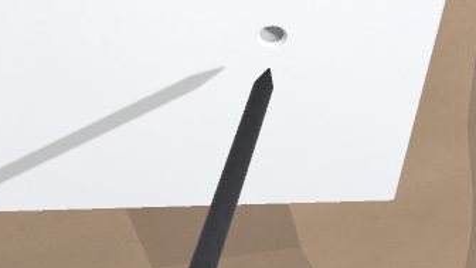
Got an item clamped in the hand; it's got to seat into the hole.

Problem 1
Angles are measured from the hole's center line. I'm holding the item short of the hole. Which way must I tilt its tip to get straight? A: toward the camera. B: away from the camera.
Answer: A

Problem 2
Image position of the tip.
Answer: (269, 69)

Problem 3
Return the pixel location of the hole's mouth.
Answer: (271, 36)

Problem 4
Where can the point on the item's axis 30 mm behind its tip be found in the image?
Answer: (207, 253)

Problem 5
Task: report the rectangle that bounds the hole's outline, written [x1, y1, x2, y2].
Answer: [260, 28, 283, 44]

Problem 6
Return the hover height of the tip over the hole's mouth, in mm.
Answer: 6.2 mm

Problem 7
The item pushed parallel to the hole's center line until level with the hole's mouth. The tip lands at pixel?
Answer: (268, 33)
